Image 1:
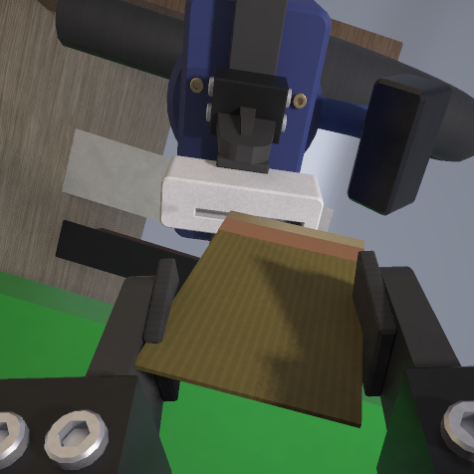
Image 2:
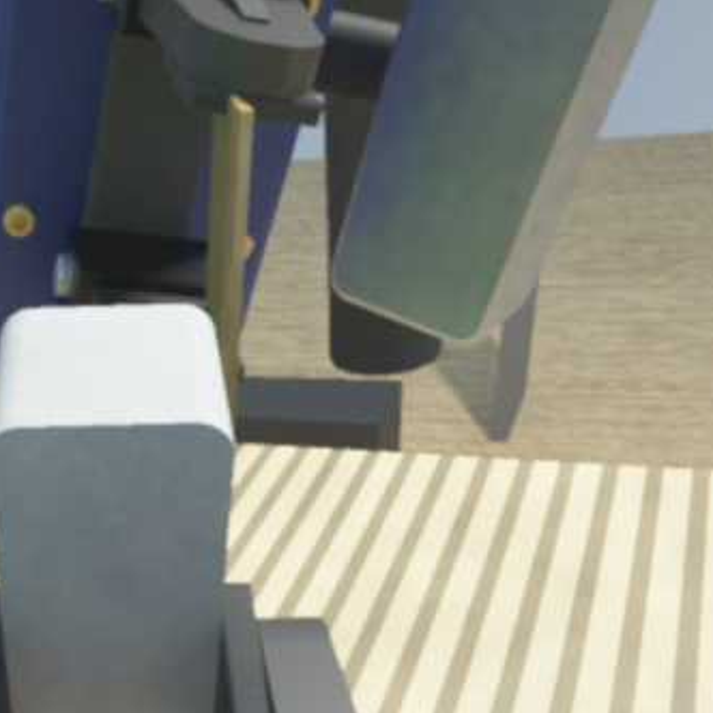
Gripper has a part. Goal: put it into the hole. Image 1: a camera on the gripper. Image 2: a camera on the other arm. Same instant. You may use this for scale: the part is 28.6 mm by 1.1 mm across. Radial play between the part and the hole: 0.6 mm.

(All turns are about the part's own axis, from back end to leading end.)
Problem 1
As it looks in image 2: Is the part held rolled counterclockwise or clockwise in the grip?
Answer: Counterclockwise

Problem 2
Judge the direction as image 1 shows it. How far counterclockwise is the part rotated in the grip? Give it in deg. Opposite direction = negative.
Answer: -11

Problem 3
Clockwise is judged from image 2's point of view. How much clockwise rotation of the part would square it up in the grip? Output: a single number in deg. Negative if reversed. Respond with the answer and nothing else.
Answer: 11

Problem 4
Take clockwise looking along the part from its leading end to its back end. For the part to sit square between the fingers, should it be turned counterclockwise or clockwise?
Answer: Clockwise
